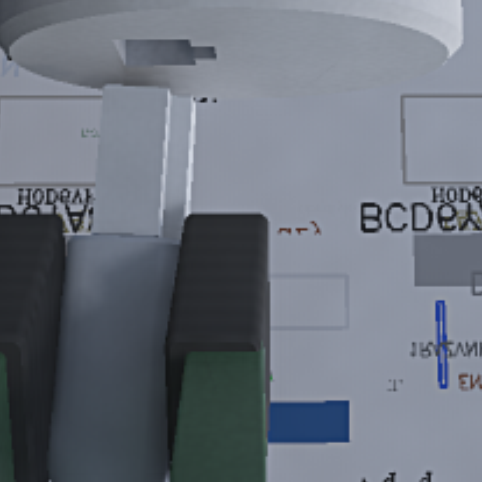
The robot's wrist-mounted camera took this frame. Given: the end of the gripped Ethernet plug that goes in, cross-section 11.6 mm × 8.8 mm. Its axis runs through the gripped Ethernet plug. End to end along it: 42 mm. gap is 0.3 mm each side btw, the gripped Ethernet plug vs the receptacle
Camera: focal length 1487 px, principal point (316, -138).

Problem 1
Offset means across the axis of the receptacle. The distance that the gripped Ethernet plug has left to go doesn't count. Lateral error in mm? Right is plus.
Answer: -1 mm
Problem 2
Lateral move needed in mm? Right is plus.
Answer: 1 mm
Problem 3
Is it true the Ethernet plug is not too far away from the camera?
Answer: No
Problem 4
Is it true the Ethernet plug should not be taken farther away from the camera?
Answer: Yes
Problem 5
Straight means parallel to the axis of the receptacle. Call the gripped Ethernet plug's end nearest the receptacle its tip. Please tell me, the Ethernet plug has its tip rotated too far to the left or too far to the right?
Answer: Too far to the right.
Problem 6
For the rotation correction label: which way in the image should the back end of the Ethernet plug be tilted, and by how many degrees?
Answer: Right, 2°
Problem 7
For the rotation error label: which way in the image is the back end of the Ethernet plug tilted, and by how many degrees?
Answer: Left, 2°
